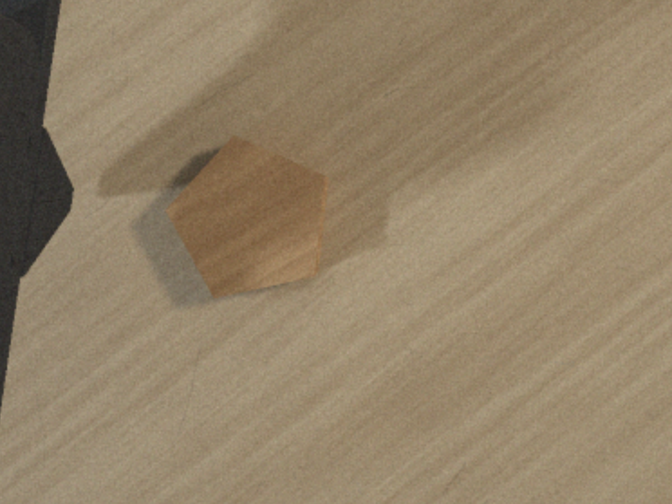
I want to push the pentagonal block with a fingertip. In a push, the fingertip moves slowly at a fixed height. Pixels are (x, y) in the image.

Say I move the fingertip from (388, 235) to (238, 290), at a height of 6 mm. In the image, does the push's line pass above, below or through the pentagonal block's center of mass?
Below it

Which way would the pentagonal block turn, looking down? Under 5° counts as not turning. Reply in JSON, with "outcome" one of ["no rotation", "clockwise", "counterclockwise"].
{"outcome": "clockwise"}
